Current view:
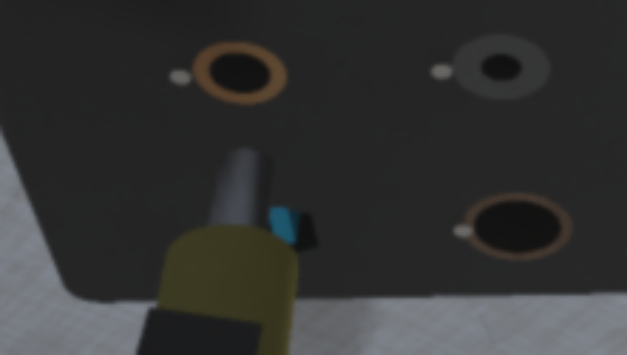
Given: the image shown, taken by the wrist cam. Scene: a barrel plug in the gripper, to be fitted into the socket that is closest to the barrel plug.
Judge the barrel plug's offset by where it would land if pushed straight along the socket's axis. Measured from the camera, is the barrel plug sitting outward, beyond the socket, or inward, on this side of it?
Outward

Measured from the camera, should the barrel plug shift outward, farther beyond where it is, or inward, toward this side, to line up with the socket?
Inward
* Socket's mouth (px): (240, 72)
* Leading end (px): (248, 159)
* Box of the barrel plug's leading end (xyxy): [228, 147, 268, 172]
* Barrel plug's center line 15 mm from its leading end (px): (226, 304)
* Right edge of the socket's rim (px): (271, 78)
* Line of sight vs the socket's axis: 51°
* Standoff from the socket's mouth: 8.6 mm
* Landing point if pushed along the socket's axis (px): (264, 87)
